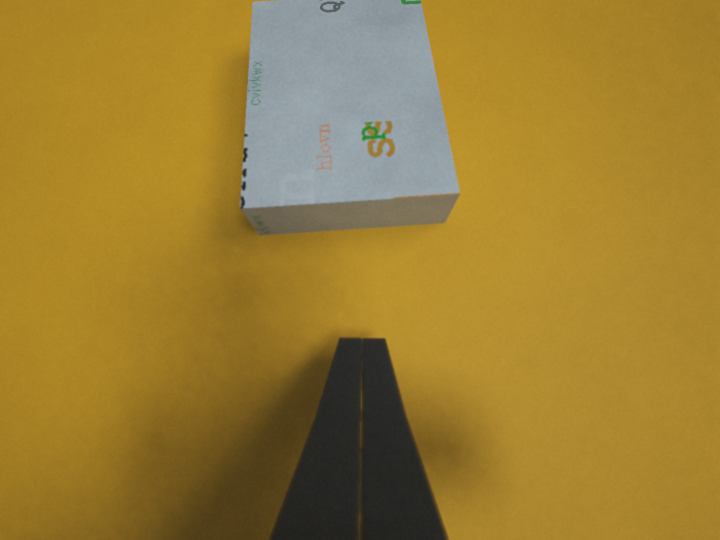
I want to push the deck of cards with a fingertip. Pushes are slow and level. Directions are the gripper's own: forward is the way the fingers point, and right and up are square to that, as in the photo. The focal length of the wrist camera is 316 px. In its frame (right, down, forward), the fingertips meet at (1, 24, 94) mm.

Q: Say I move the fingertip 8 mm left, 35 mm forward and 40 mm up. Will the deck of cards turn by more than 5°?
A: No.
